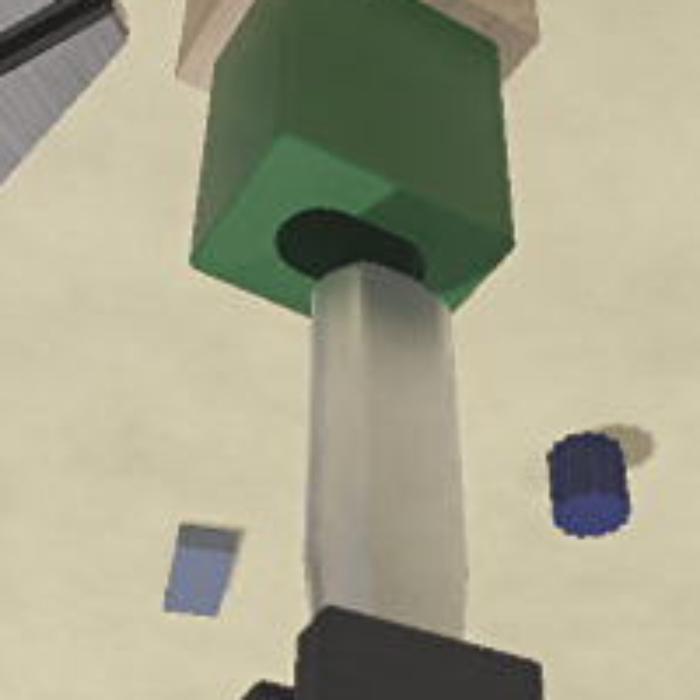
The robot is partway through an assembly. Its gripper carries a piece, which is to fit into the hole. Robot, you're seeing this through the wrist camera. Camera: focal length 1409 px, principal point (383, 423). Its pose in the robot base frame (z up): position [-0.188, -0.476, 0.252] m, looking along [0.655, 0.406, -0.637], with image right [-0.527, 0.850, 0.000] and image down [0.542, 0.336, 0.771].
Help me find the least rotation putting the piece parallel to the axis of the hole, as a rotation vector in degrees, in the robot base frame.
[-1, 3, 0]

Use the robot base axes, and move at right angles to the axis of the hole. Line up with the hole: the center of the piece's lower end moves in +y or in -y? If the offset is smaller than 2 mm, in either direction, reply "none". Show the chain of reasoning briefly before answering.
Move right ≈ -3.5 mm, along [-0.51, 0.86, 0.00]
Move away from the camera ≈ -2.1 mm, along [0.86, 0.51, 0.00]
y: -3.5 × 0.86 + -2.1 × 0.51 = -4.1 mm
=> -y

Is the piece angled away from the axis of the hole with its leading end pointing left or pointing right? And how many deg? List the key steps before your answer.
Leading end at (381, 286)
30 mm back along its center line: (385, 490)
If it were straight, that would be at (381, 499)
The difference has a component of 3.5 px right
At about 10.03 px/mm, that's 3.5 / 10.03 = 0.3 mm
Its back end leans asin(0.3 / 30) = 1° that way, so its leading end points left
=> left, 1°

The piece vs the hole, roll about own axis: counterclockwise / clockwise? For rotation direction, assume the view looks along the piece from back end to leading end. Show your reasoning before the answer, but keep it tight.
Across its leading end, its midline runs from (343, 271) to (419, 301)
Matched to the hole, that would run from (344, 270) to (418, 303)
So it's rolled about 3° counterclockwise
=> counterclockwise

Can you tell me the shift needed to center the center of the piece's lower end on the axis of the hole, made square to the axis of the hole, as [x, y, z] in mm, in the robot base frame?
[0.0, -4.1, 0.0]

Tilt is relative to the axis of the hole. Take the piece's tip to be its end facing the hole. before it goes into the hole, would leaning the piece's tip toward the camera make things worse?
no

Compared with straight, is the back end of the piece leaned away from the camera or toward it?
Toward the camera

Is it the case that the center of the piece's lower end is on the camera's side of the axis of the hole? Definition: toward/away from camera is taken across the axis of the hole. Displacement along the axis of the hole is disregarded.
no

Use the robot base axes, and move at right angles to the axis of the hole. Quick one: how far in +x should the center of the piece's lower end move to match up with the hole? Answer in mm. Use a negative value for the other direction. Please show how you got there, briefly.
Move right ≈ -3.5 mm, along [-0.51, 0.86, 0.00]
Move away from the camera ≈ -2.1 mm, along [0.86, 0.51, 0.00]
x: -3.5 × -0.51 + -2.1 × 0.86 = 0.0 mm
=> 0.0

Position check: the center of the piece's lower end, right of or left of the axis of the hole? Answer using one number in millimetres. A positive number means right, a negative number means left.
3.5

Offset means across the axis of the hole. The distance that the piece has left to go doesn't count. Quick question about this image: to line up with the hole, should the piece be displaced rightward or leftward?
It should be displaced leftward.
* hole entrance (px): (351, 256)
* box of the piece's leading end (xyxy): [340, 261, 422, 311]
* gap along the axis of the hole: 2.7 mm
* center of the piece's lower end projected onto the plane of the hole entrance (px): (381, 270)
